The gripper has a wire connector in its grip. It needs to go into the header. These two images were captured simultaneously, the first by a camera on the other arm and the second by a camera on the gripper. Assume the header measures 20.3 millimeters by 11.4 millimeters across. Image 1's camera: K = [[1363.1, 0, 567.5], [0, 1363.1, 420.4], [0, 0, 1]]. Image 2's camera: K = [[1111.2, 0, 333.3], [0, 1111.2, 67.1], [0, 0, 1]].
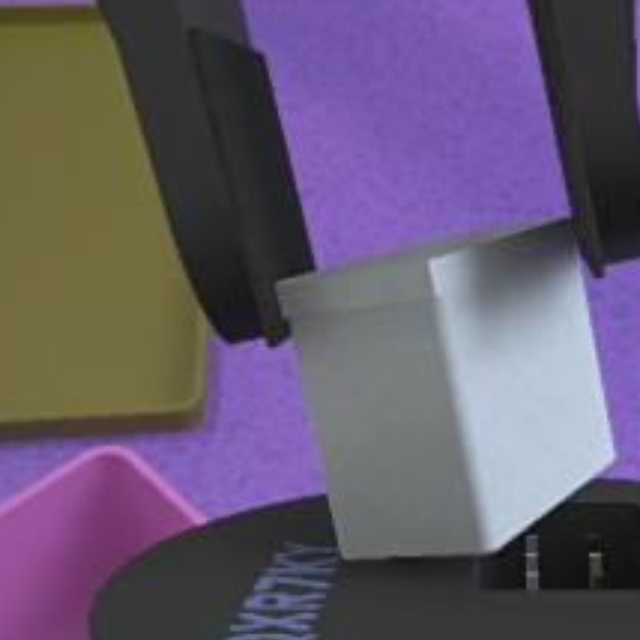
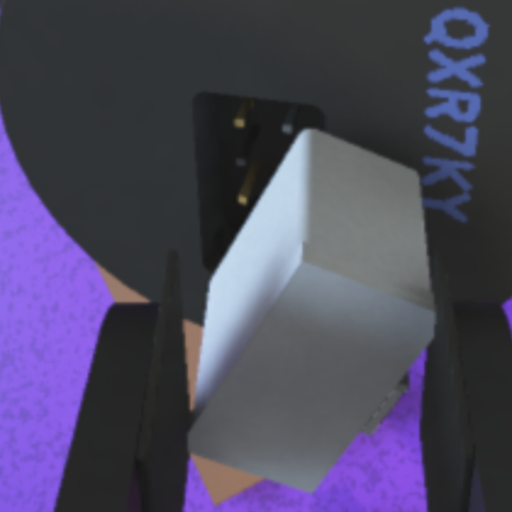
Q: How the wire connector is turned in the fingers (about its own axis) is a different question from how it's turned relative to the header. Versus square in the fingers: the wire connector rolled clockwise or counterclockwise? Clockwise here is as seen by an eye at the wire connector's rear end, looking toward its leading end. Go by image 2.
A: Clockwise

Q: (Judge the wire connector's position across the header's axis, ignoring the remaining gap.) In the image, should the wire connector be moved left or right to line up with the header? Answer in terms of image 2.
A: Left

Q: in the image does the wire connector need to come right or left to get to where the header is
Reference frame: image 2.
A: left

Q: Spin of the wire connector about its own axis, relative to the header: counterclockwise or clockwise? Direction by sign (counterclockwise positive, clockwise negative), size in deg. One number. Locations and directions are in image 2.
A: -26.2

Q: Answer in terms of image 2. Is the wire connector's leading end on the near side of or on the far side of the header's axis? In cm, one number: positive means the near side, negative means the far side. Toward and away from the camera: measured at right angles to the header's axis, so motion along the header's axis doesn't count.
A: 0.0

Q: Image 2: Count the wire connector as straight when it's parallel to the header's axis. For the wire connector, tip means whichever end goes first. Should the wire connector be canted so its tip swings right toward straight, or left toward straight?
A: Right

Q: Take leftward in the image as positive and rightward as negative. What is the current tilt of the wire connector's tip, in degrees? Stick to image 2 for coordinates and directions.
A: 10.5°
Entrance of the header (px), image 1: [564, 541]
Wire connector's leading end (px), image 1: [488, 507]
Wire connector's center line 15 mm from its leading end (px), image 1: [441, 281]
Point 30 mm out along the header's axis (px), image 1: [567, 60]
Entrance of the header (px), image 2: [260, 194]
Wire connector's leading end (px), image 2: [311, 231]
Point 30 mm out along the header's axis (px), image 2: [146, 482]
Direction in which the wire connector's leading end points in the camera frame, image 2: [0.00, -0.53, 0.85]
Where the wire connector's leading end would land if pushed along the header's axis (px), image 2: [315, 217]
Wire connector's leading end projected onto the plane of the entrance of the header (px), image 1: [488, 534]

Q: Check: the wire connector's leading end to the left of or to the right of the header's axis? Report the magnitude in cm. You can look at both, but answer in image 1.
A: Left, 0.5 cm
